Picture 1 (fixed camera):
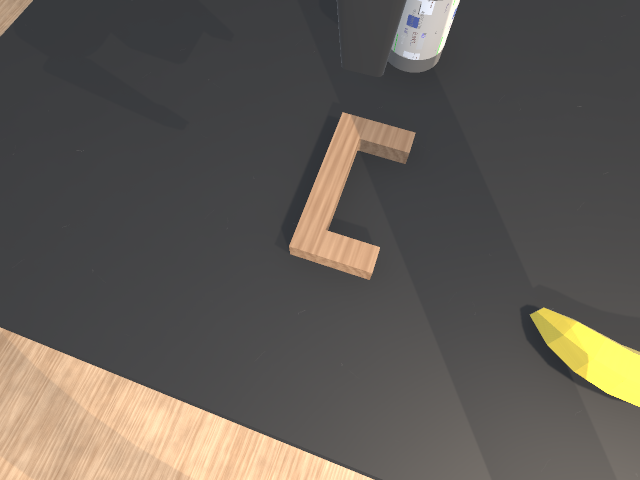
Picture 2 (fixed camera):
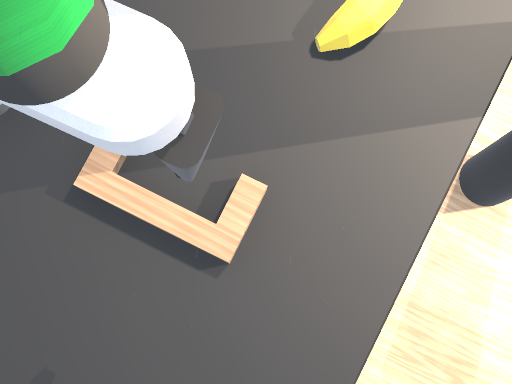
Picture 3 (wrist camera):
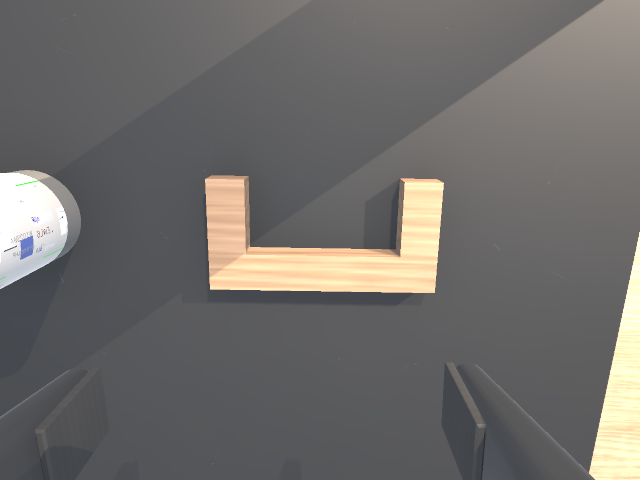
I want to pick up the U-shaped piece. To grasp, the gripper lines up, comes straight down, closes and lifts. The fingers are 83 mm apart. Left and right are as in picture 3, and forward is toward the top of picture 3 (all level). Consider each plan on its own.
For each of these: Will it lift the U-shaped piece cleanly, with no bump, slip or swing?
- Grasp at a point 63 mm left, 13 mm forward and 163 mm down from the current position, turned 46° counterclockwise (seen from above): No
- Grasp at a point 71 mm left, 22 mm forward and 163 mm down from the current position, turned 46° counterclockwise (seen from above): No
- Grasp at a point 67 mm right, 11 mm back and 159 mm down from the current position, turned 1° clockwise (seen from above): No
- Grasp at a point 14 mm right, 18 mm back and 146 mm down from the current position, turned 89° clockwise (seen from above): No
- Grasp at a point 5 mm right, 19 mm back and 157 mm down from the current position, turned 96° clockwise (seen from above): Yes
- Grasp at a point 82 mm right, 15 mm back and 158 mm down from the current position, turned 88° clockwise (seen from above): No
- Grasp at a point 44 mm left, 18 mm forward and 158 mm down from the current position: Yes
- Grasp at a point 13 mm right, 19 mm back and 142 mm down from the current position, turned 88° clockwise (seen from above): No
